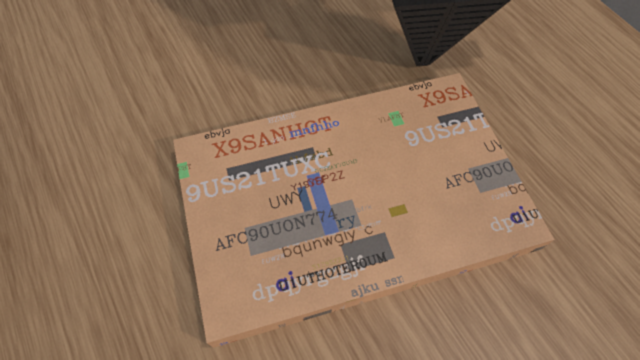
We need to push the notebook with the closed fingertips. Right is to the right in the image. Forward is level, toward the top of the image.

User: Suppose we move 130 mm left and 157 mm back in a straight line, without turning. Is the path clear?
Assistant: No.
